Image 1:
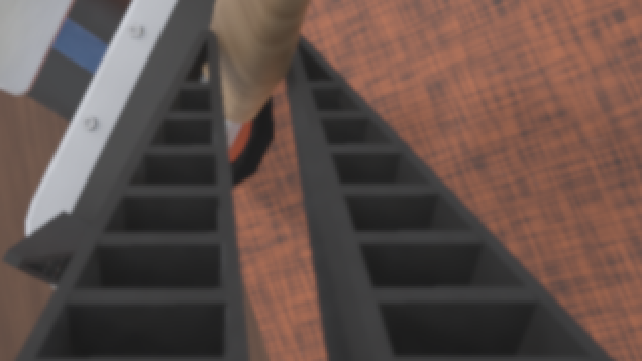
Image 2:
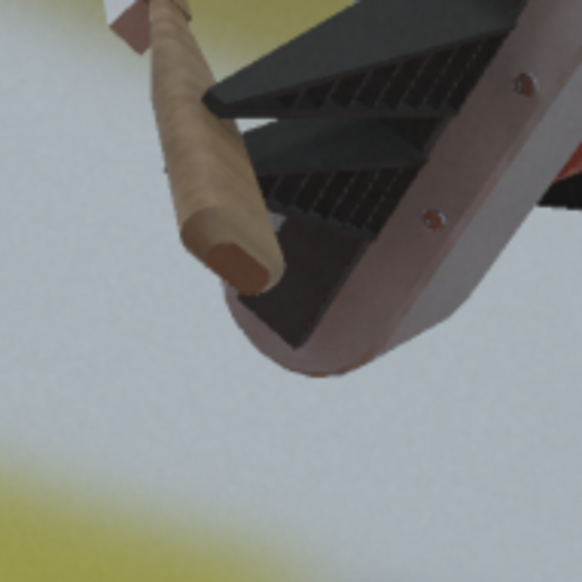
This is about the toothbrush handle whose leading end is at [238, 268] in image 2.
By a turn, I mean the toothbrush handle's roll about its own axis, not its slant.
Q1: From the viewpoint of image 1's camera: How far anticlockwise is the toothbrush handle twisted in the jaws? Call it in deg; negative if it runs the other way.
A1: 20
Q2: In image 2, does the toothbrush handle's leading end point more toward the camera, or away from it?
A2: Toward
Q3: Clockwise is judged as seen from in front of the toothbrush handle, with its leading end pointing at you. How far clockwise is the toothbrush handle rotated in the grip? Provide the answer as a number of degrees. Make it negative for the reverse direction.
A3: 20
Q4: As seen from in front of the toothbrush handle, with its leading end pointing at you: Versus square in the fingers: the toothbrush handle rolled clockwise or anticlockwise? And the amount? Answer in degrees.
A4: 20 degrees clockwise
